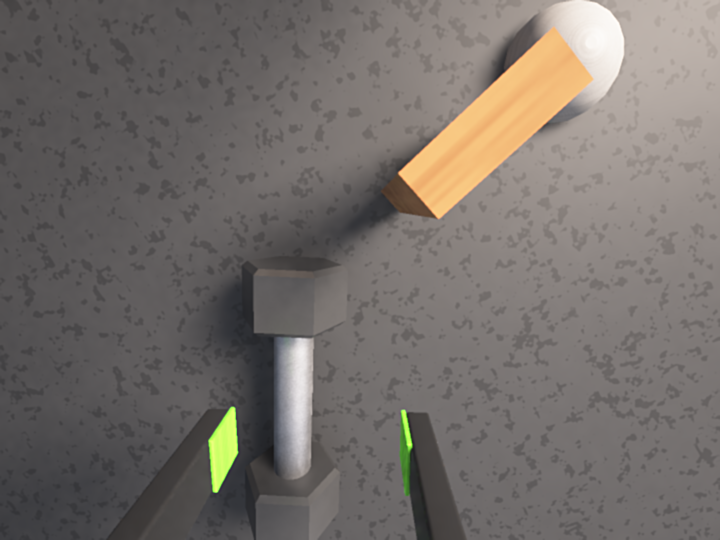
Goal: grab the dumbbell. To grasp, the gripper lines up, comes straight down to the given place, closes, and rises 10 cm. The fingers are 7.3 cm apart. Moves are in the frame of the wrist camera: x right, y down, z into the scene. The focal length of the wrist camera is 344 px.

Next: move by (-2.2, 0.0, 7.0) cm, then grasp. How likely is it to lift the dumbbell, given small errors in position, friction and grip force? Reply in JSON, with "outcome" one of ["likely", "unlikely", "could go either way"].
{"outcome": "likely"}

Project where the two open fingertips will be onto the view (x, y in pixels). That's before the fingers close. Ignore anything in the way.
(240, 380) and (352, 381)

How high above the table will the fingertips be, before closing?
2.4 cm

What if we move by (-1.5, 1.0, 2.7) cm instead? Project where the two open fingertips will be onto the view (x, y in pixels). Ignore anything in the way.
(225, 425) and (364, 427)

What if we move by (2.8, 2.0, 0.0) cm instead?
(299, 474) and (463, 477)

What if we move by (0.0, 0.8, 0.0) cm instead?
(236, 447) and (400, 450)
